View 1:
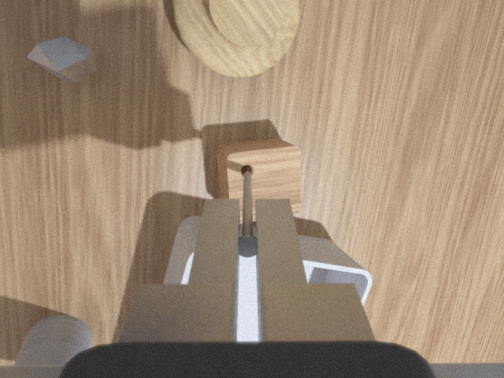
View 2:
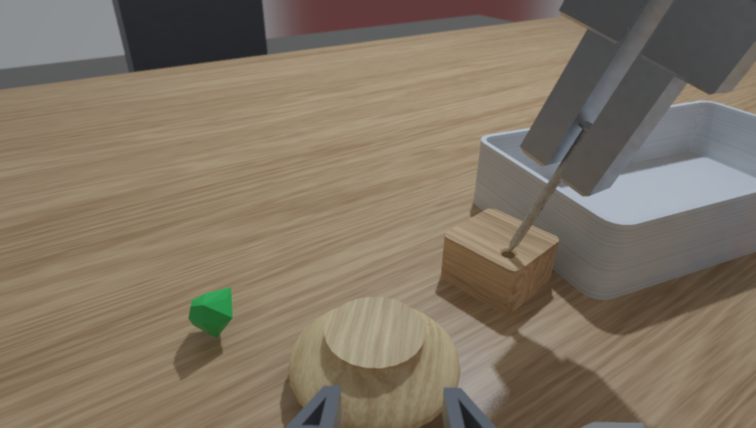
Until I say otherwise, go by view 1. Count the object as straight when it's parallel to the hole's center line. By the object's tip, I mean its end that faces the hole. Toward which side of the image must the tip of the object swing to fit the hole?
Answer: Left
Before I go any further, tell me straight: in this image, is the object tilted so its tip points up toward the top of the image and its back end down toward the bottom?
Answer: Yes
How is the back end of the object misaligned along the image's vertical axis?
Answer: Tilted down
